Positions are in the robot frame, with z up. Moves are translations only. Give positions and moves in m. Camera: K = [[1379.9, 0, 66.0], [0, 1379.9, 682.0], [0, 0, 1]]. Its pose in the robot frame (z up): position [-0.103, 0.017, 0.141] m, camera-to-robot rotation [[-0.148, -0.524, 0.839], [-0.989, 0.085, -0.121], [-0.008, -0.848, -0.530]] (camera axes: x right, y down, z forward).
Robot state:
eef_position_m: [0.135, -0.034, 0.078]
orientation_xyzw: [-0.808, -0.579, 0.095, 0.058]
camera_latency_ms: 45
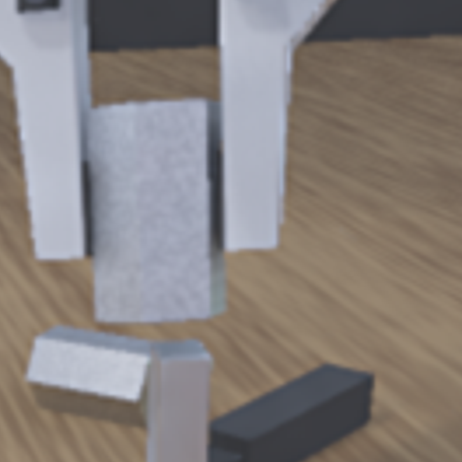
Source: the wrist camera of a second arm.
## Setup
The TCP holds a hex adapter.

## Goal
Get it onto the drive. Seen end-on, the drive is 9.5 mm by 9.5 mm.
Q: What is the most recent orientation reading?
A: [-0.808, -0.579, 0.095, 0.058]
